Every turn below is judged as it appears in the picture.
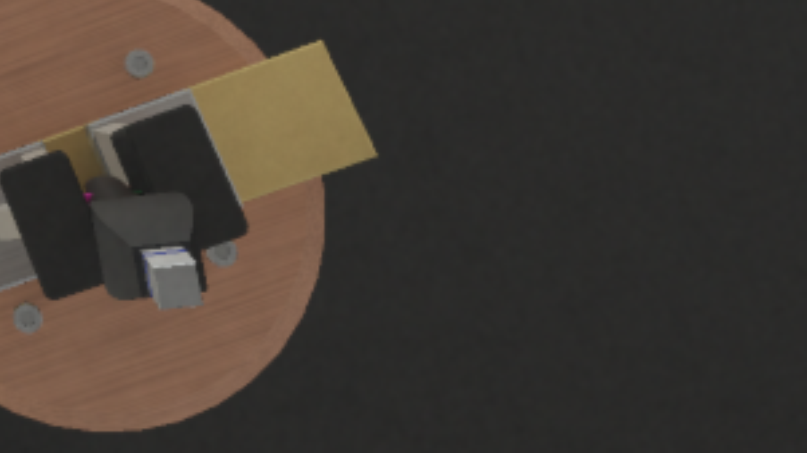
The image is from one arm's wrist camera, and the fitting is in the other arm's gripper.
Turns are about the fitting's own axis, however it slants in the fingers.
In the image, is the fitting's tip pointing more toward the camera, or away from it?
Toward
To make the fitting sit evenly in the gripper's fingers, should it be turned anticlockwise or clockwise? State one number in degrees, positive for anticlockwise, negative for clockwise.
+12
